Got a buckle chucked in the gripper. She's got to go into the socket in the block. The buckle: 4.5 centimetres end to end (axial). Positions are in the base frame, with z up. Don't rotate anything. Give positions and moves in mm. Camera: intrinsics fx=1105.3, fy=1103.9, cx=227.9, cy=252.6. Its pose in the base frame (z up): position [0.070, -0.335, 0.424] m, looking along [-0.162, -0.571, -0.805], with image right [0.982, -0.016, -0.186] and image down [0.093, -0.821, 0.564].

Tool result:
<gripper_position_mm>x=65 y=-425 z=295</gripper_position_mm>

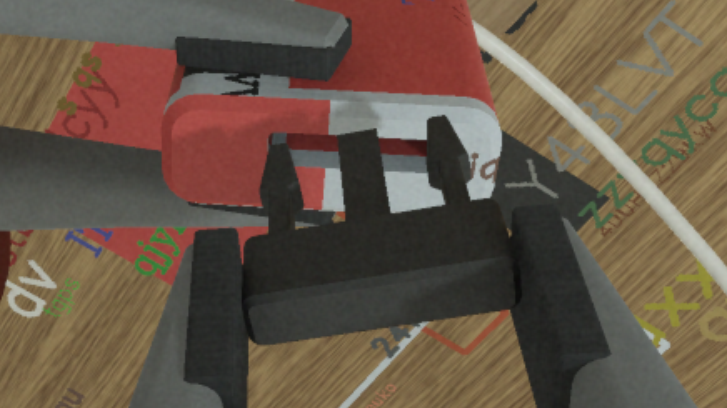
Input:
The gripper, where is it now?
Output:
x=65 y=-425 z=295
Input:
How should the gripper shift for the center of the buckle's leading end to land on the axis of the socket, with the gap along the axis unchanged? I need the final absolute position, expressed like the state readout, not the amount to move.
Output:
x=66 y=-435 z=295
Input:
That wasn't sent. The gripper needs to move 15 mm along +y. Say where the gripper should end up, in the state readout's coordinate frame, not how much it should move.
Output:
x=65 y=-410 z=295
